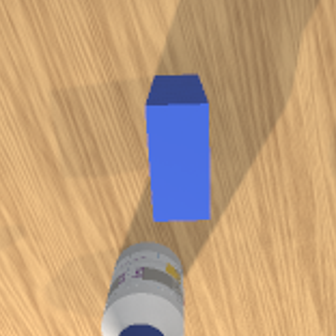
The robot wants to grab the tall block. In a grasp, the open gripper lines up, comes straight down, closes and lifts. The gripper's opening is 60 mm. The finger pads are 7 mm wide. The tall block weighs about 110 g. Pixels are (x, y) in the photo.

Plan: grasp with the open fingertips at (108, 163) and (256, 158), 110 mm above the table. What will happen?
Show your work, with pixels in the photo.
Way in: clear.
Between the pads: nothing. They close 5 mm short of it.
Answer: The fingers miss it, and close on air.
